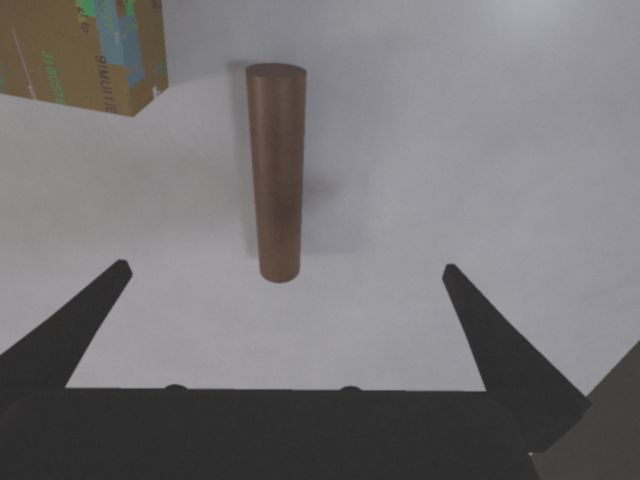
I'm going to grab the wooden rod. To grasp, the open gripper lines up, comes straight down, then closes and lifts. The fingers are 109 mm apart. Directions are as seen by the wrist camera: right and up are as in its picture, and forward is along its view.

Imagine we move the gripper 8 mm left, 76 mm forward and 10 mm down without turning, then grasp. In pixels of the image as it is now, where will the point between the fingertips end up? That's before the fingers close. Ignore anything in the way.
[285, 275]

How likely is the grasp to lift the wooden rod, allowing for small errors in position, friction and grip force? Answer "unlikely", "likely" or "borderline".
unlikely

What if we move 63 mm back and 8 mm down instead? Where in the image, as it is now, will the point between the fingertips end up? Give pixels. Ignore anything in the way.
[251, 350]
